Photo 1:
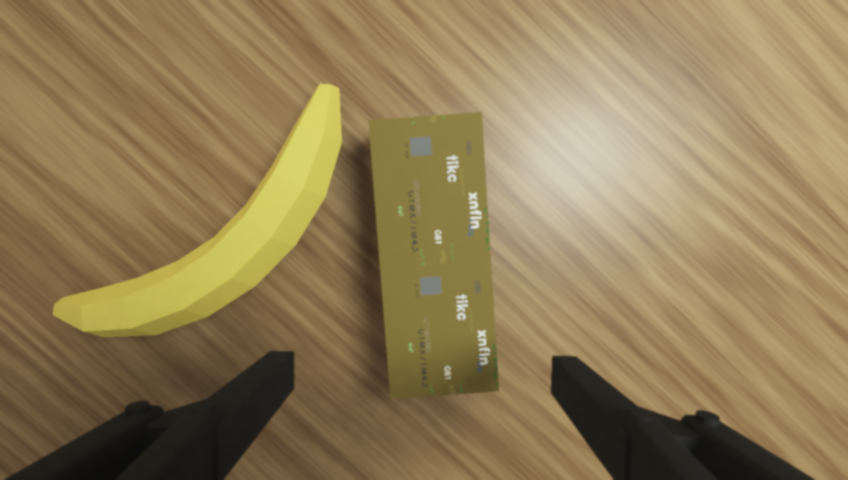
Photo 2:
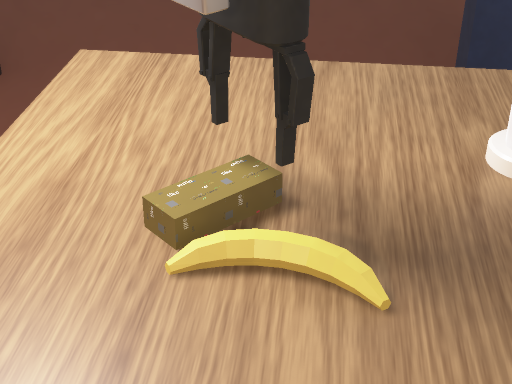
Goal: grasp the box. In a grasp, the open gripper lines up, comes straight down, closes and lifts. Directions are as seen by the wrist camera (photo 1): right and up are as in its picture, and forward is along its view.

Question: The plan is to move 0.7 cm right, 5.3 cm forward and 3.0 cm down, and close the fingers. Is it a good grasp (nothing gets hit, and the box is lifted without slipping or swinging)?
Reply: No

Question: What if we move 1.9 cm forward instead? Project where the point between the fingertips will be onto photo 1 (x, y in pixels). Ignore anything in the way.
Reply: (422, 356)

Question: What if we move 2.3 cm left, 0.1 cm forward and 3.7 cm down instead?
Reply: (356, 475)
